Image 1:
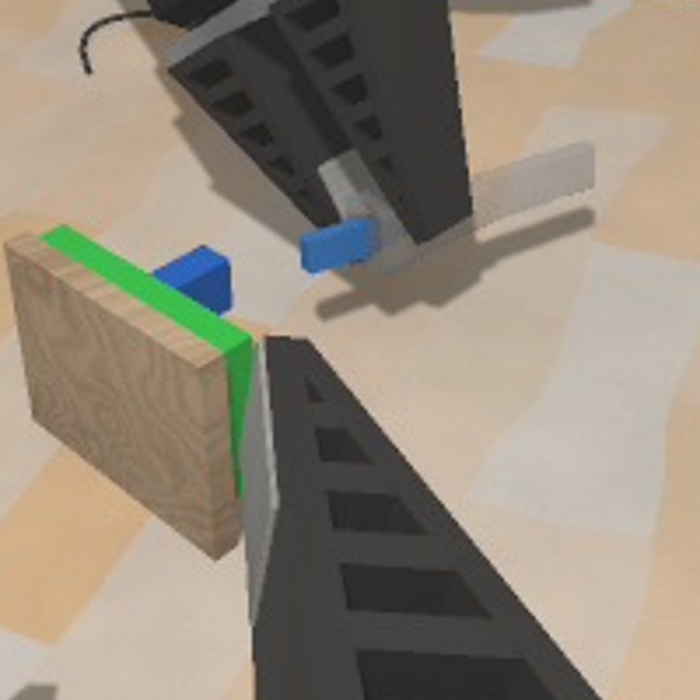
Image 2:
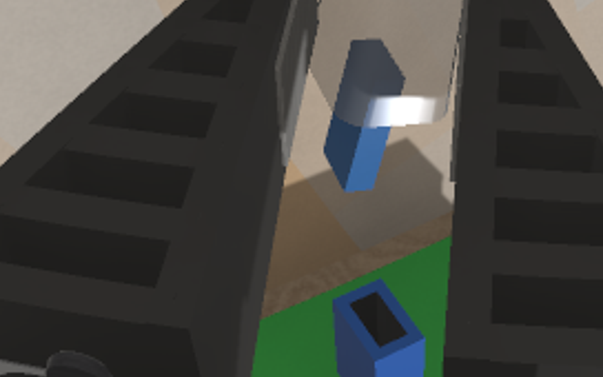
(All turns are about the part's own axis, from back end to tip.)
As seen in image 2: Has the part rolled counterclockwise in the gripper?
yes
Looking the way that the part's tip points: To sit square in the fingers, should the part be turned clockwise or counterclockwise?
clockwise
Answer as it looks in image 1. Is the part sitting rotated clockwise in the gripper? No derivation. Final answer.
yes
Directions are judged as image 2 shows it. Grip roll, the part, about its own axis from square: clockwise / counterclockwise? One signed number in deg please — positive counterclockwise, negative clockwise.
28
